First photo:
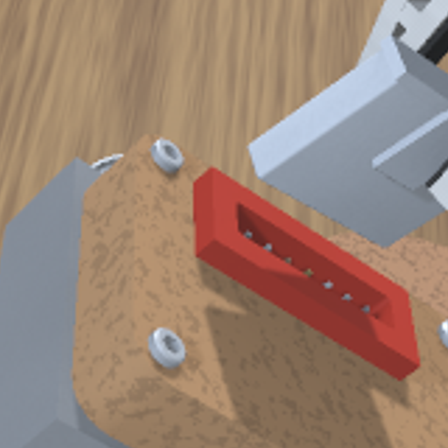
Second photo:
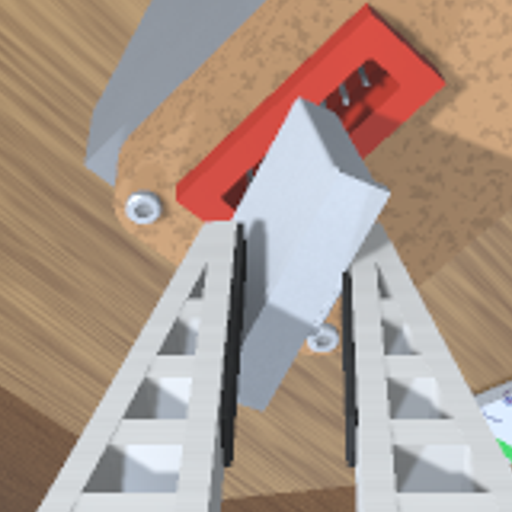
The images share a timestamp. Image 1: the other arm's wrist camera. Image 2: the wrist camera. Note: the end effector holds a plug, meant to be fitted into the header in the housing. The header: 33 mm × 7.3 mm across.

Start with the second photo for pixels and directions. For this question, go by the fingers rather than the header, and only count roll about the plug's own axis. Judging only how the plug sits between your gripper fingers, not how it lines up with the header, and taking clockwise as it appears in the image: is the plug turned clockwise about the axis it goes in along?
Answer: Yes

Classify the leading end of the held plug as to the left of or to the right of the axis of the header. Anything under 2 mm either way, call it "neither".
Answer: Left

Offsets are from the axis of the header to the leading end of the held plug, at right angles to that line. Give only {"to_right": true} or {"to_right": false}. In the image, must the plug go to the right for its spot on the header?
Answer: {"to_right": true}

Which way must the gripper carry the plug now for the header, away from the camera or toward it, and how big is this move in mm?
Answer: Toward the camera, 2.7 mm.

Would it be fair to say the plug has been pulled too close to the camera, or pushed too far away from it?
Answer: pushed

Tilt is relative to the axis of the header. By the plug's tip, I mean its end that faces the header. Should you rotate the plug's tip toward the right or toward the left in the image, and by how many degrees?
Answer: Toward the right, 5°

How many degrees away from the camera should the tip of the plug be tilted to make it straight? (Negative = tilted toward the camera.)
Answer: -4°

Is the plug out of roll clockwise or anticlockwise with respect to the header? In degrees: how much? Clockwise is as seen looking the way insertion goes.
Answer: Anticlockwise, 16 degrees

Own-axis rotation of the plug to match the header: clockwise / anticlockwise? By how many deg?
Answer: Clockwise, 16 degrees
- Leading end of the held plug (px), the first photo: (317, 199)
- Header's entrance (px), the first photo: (316, 266)
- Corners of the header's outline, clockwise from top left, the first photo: (236, 200), (390, 298), (395, 330), (237, 232)
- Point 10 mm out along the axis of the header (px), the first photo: (362, 230)
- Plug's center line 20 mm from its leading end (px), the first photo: (424, 127)
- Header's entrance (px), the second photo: (309, 143)
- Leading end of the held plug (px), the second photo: (266, 197)
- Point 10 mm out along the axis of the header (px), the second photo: (316, 176)
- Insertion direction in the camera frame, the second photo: [-0.11, -0.46, 0.88]
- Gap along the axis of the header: 9.0 mm
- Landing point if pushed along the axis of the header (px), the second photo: (262, 167)
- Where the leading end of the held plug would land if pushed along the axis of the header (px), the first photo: (278, 232)

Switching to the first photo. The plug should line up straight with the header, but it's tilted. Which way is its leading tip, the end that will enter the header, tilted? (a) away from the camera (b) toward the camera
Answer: b

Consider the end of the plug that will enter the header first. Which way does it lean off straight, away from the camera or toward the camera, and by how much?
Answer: Toward the camera, 4°
